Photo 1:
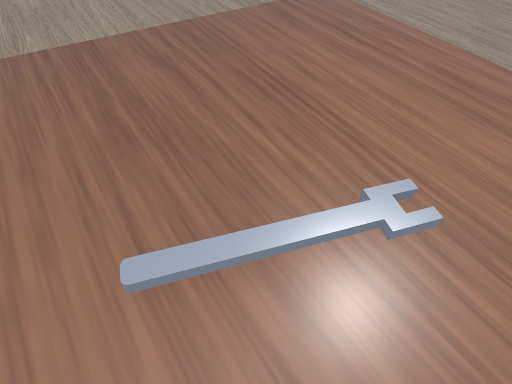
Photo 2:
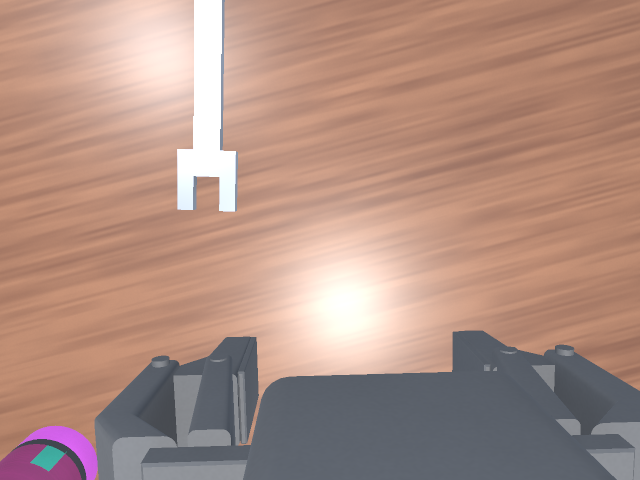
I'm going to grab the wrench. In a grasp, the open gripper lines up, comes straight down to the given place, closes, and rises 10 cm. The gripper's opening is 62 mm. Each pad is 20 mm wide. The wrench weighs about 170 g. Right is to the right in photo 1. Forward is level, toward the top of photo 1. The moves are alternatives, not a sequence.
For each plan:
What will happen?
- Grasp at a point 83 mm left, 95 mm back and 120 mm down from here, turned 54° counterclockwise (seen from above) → A finger hits the wrench on the way in.
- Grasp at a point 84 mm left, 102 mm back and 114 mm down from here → The fingers miss it, and close on air.
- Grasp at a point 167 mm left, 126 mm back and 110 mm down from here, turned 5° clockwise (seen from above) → The fingers miss it, and close on air.
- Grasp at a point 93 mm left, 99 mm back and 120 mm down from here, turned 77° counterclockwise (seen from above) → A finger hits the wrench on the way in.
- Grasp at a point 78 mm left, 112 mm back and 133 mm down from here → A finger hits the table on the way in.
